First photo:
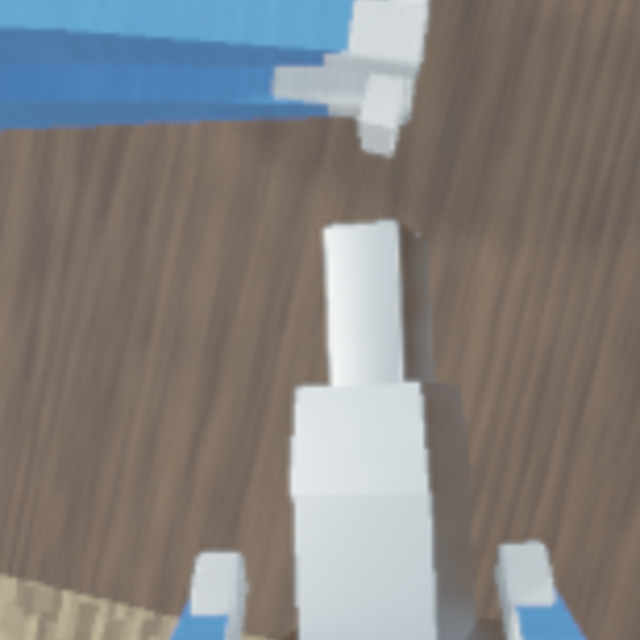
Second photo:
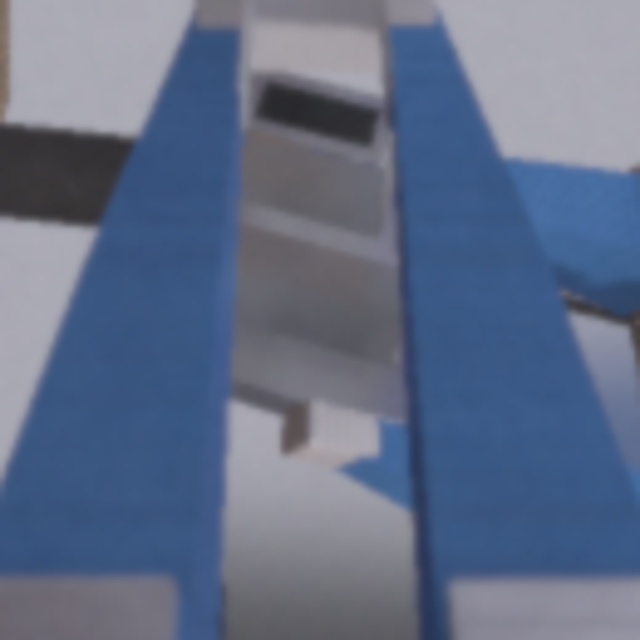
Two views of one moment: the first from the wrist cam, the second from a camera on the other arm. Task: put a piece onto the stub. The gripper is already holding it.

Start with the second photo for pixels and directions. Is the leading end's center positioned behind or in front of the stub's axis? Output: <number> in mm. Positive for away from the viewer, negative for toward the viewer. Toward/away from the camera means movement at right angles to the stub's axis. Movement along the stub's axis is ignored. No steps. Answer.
3
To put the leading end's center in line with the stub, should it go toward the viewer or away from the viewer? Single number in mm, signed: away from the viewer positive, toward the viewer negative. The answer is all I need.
-3
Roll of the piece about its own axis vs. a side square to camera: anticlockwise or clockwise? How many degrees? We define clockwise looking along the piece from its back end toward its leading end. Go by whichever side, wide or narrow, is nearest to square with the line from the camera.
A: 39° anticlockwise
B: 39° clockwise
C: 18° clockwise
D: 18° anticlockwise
D
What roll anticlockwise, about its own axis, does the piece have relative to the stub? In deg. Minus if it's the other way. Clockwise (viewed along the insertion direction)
15
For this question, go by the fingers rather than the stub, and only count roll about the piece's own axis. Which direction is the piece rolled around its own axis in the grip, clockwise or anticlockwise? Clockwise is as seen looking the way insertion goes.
anticlockwise
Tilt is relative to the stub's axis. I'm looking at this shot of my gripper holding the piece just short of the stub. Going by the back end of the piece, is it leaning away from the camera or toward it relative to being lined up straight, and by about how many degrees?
Away from the camera, 15°
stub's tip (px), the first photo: (376, 139)
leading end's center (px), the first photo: (379, 234)
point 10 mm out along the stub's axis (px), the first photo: (361, 207)
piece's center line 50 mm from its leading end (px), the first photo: (392, 578)
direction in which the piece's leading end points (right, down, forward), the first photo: [-0.04, -1.00, 0.00]
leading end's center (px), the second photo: (317, 113)
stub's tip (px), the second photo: (317, 58)
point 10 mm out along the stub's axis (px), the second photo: (318, 115)
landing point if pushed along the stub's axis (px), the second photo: (315, 40)
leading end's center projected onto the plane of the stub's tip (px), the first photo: (400, 145)
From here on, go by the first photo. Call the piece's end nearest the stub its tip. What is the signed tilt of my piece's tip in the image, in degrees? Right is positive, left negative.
-15°
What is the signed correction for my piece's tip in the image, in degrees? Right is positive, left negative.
15°
